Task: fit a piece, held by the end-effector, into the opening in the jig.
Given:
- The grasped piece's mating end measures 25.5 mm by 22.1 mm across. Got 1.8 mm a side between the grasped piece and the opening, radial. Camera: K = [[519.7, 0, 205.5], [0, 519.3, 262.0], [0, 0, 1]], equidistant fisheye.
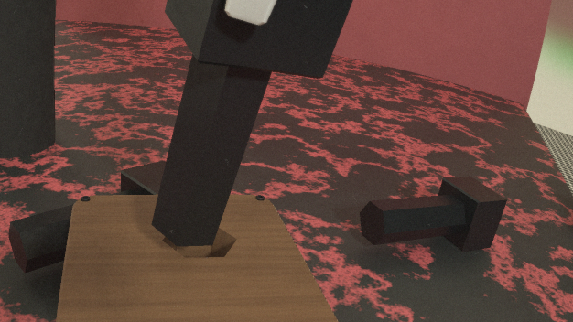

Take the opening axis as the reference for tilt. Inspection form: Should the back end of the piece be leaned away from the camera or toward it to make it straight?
The back end should be leaned 11° away from the camera.
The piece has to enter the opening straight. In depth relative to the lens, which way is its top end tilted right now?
Toward the lens
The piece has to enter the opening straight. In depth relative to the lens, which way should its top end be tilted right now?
Away from the lens
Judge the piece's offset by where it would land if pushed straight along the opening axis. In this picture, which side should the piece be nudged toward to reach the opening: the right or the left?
It should be nudged toward the right.
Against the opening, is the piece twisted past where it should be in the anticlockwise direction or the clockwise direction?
anticlockwise
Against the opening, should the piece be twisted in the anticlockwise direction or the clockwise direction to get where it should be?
clockwise
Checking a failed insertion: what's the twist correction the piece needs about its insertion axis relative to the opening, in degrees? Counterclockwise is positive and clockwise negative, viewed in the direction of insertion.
-10°
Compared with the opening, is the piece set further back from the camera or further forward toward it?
Further forward
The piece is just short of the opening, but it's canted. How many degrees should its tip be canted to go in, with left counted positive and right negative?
-10°
